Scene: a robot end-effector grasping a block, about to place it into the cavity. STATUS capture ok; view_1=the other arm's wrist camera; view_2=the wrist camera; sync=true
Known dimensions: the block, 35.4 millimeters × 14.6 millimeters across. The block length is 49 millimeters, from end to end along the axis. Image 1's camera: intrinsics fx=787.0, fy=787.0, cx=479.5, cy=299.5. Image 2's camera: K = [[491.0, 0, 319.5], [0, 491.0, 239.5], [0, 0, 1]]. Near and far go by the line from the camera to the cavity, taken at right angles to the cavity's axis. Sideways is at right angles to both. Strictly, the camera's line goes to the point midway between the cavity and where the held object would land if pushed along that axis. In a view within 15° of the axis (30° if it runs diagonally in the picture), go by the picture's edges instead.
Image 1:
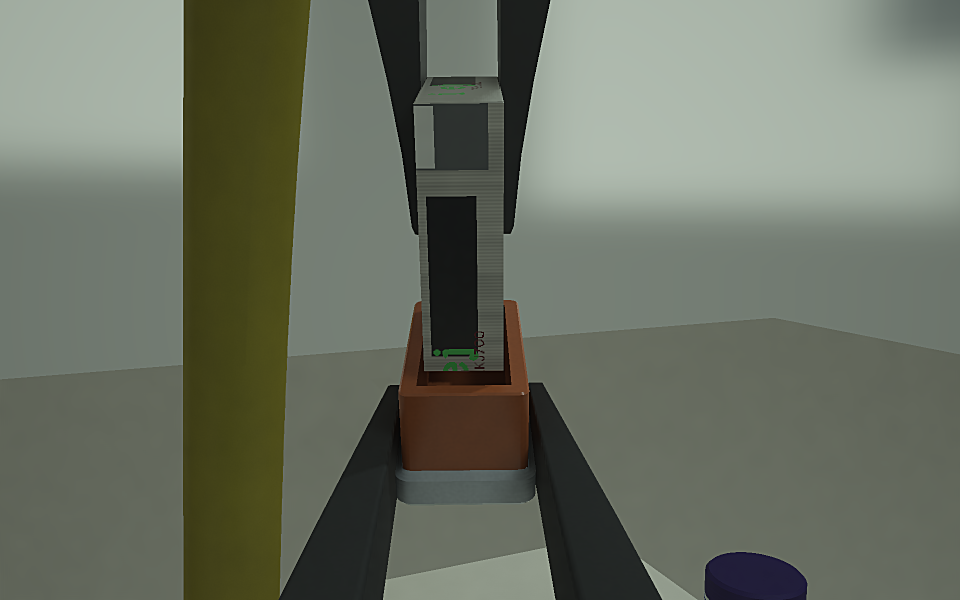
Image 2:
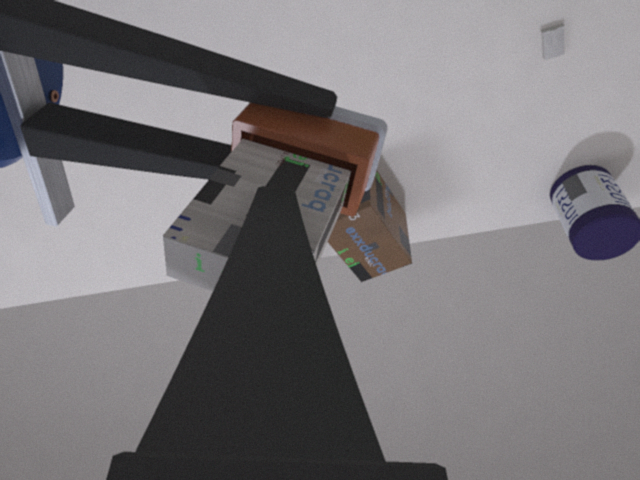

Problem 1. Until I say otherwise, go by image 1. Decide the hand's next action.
It's lined up and straight, so guide it straight in.
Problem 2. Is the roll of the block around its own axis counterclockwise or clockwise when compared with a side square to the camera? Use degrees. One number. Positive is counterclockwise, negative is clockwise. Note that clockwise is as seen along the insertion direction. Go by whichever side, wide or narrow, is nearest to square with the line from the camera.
-1
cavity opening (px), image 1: (465, 340)
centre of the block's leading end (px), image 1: (465, 331)
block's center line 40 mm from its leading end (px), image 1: (461, 135)
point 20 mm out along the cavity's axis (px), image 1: (463, 248)
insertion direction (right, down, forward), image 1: [0.01, 0.93, 0.38]
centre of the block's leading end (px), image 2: (293, 173)
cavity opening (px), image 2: (295, 170)
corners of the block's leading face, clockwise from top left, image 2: (242, 138), (350, 170), (342, 207), (240, 176)
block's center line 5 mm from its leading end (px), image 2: (288, 182)
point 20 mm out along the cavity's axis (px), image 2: (273, 206)
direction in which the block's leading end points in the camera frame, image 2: [0.28, -0.63, 0.72]
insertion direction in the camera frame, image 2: [0.28, -0.63, 0.72]
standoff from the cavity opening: 2.0 mm
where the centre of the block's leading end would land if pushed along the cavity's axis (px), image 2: (295, 170)
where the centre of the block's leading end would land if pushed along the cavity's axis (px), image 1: (465, 340)
